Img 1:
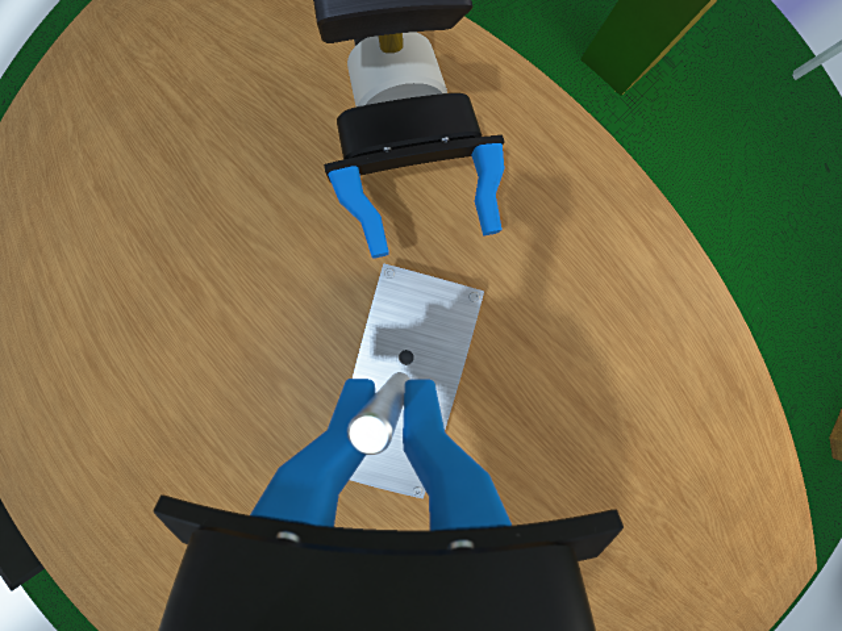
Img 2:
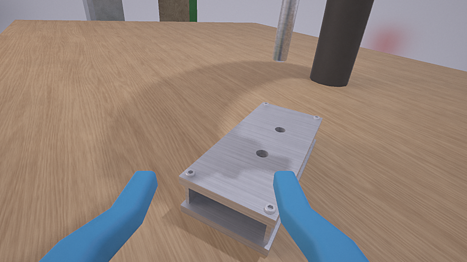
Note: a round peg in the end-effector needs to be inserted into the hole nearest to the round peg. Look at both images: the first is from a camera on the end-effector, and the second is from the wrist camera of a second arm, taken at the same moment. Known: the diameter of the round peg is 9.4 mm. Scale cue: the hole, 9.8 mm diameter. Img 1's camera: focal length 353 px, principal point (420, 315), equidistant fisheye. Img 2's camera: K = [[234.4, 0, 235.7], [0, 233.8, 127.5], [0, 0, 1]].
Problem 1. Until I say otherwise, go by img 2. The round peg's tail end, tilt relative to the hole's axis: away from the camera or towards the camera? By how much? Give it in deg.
3° towards

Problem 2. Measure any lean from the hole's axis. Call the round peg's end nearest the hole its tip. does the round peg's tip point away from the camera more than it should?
yes

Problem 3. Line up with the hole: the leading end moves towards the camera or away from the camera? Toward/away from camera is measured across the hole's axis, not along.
Towards

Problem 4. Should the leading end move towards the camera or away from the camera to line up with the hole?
Towards

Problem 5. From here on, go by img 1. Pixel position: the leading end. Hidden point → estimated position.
(399, 382)

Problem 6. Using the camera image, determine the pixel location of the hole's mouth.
(406, 357)

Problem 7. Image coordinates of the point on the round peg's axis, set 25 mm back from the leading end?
(394, 391)

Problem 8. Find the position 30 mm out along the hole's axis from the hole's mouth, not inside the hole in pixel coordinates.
(404, 363)

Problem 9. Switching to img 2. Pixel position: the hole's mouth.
(262, 153)

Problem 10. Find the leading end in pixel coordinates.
(278, 60)

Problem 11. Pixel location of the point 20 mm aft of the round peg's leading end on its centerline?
(285, 26)

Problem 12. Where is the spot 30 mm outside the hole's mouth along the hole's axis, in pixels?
(267, 119)

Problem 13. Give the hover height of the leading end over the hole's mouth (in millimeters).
71.3

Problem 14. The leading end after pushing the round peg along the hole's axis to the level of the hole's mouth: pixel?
(263, 151)

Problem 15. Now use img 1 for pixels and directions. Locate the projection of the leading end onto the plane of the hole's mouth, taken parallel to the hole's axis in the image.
(404, 361)
